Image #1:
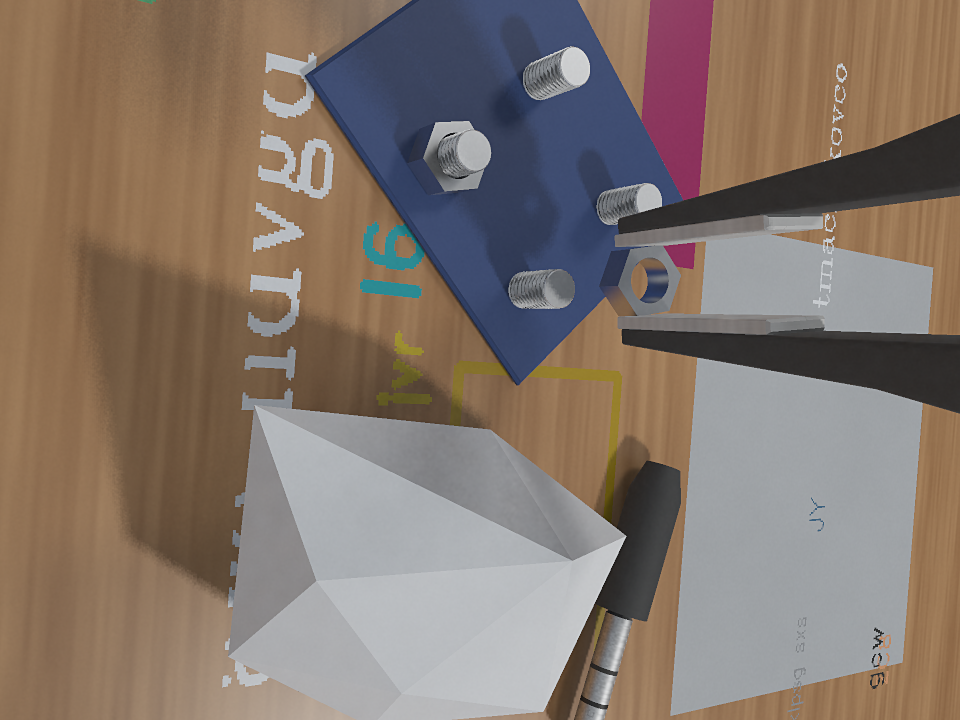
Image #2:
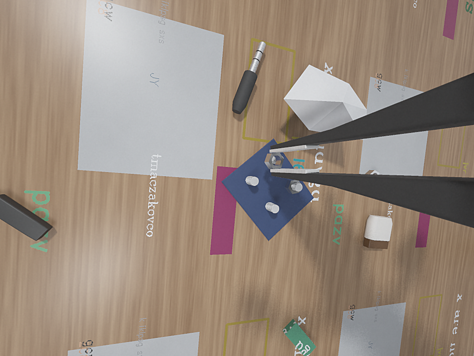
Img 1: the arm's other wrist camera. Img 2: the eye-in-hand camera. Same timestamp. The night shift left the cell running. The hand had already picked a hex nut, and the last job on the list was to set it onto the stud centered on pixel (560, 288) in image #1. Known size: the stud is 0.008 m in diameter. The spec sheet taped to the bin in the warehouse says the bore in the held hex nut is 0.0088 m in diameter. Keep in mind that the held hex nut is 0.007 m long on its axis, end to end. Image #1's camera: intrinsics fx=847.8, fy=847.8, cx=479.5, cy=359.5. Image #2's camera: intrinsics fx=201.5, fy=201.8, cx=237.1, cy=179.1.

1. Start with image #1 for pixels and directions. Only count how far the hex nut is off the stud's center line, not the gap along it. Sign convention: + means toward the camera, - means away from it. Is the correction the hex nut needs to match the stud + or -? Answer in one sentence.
The correction is +.
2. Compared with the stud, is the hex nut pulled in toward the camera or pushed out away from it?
Pushed out
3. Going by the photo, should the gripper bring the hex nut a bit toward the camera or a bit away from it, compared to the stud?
A bit toward the camera, 11.5 mm.
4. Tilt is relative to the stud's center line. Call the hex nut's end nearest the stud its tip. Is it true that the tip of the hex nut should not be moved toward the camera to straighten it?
No
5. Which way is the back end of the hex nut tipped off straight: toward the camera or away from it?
The back end is tipped toward the camera.
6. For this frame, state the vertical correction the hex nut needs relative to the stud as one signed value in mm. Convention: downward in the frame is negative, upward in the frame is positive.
-0.9 mm
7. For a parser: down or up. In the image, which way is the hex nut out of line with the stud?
up
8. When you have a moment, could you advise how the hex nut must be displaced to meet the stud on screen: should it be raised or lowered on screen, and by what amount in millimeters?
Lowered, 0.9 mm
